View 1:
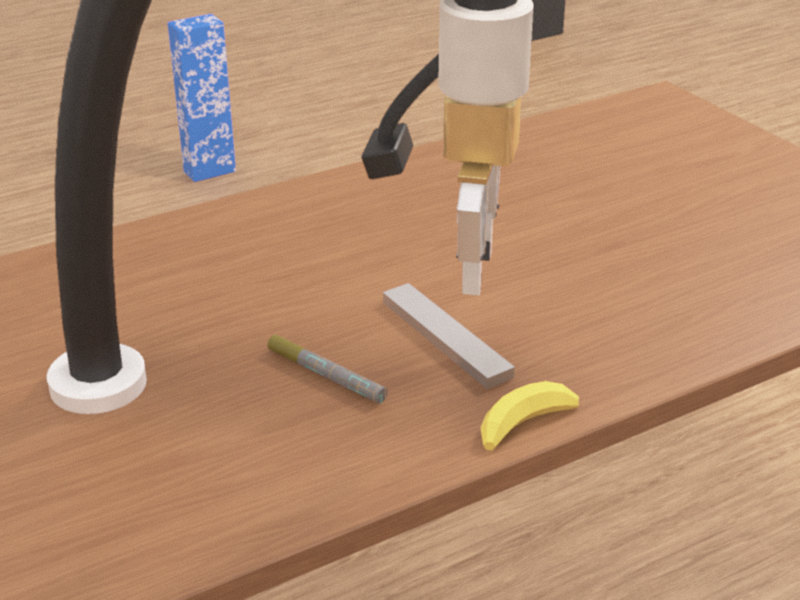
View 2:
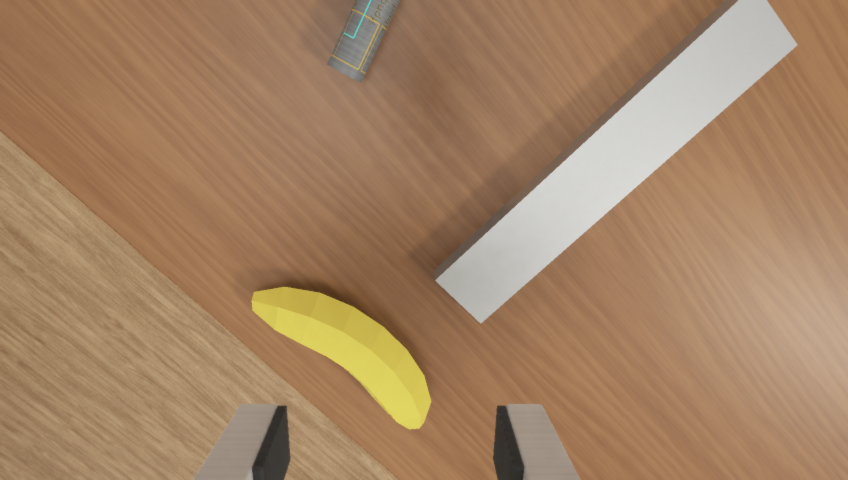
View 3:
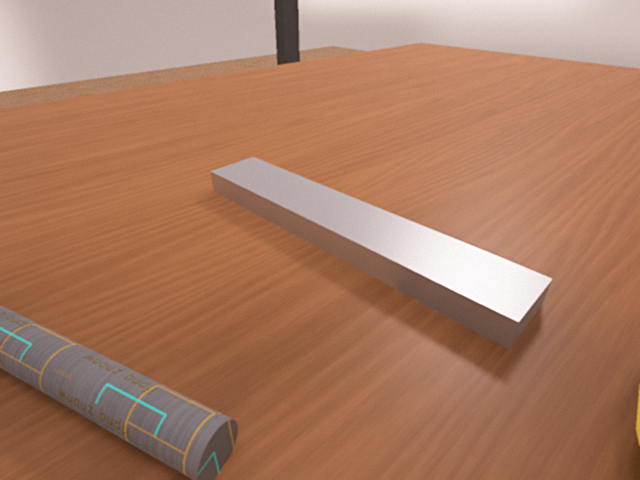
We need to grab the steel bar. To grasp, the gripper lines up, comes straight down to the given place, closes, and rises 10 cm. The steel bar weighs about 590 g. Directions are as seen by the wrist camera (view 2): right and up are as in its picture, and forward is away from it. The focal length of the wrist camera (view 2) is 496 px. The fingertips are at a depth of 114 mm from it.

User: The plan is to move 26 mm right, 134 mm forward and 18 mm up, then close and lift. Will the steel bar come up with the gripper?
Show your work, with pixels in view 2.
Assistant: Open fingertips: (414, 292) and (508, 293)
Their height above the table: 3 mm
Way in: a finger hits the steel bar at (514, 287).
Answer: No

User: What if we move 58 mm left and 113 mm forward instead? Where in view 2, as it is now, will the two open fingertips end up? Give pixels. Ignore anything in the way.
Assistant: (230, 335) and (333, 336)

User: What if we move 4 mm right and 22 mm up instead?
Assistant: (307, 335) and (512, 336)
